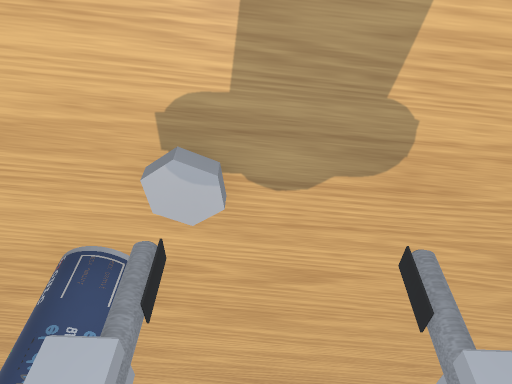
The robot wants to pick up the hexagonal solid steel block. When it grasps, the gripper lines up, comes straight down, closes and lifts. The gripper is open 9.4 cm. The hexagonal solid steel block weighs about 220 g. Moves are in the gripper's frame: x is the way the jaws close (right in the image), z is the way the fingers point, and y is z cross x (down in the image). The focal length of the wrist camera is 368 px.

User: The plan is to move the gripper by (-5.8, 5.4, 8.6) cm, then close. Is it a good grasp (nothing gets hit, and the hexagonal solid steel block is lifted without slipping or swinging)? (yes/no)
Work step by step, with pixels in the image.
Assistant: Open fingertips: (116, 199) and (256, 204)
Their height above the table: 0.8 cm
Way in: clear.
The fingers overlap it by 0.6 cm from their tips.
Width at the pads: 4.8 cm
Once gripped, the pads press on it head-on.
Weight: about 220 g
Center of mass: (185, 188), 1.2 cm horizontally from the middle of where it's gripped
The pads can hold that.
Answer: yes

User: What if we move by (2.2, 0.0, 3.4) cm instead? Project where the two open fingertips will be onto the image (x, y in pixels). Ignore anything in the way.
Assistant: (228, 193) and (430, 199)

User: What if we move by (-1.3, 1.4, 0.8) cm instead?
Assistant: (144, 254) and (358, 261)

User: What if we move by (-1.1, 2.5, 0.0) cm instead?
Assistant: (148, 284) and (362, 291)

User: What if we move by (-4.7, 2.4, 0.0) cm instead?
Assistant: (65, 280) and (279, 287)
